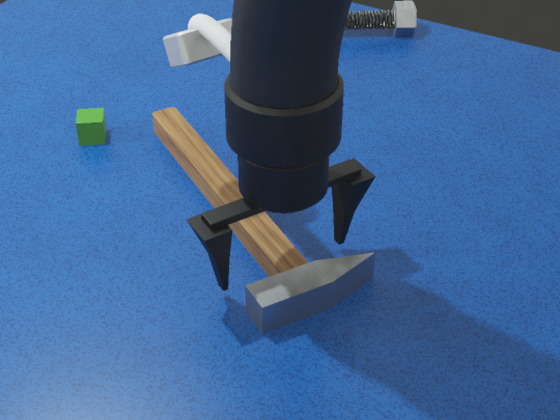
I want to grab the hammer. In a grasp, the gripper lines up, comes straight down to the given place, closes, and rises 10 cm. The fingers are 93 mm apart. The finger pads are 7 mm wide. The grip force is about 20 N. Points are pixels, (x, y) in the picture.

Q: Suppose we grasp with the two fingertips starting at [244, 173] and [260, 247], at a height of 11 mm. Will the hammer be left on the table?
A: Yes
